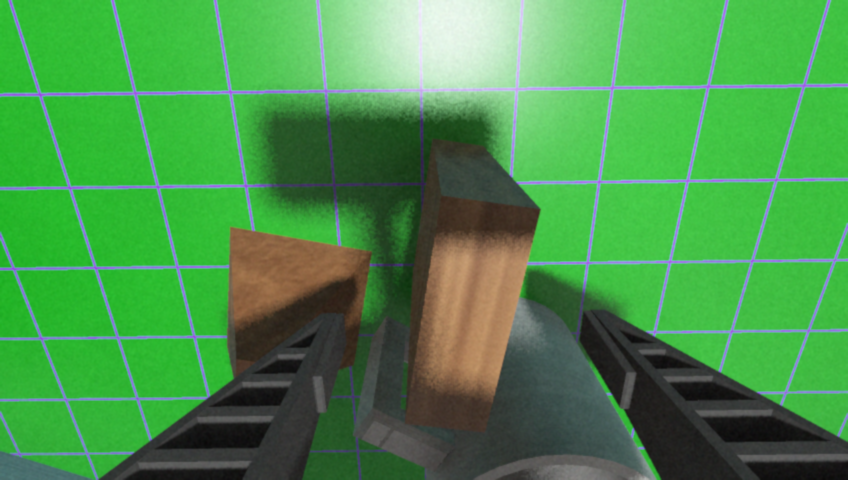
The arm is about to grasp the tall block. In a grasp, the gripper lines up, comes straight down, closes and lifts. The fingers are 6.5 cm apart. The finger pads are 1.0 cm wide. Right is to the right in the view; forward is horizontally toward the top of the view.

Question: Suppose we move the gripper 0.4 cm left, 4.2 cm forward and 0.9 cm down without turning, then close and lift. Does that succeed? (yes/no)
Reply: yes

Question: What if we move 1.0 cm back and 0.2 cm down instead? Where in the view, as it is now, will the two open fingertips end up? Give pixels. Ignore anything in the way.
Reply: (349, 353) and (573, 350)

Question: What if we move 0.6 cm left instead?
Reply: (322, 328) and (557, 325)
